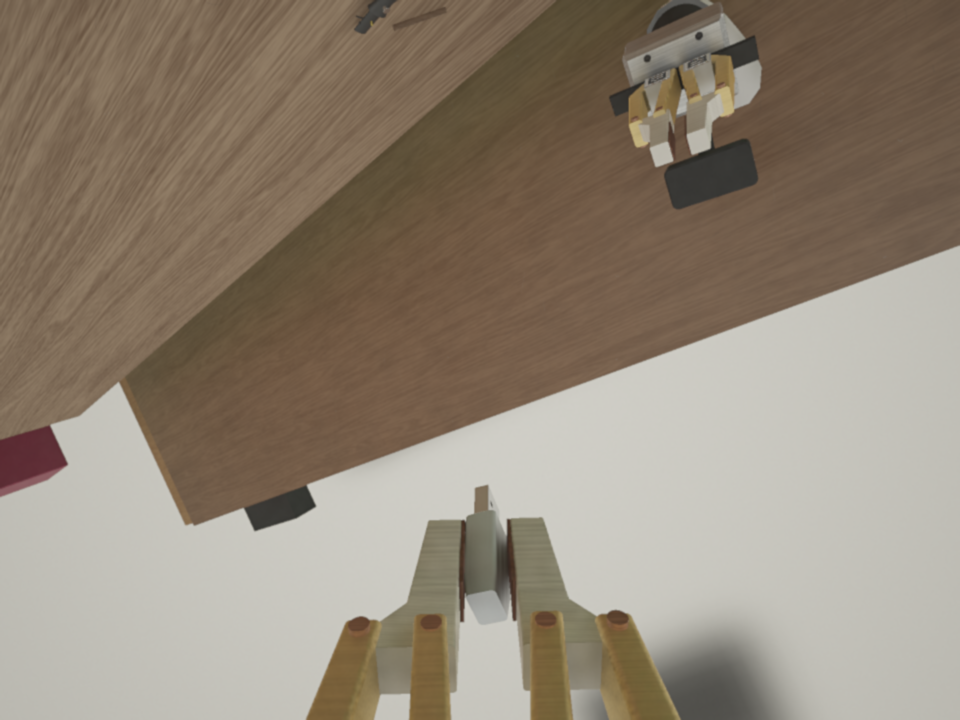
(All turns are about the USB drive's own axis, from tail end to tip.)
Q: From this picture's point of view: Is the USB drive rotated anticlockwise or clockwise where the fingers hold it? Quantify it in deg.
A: anticlockwise, 17 deg

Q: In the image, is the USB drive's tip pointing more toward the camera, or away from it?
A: away
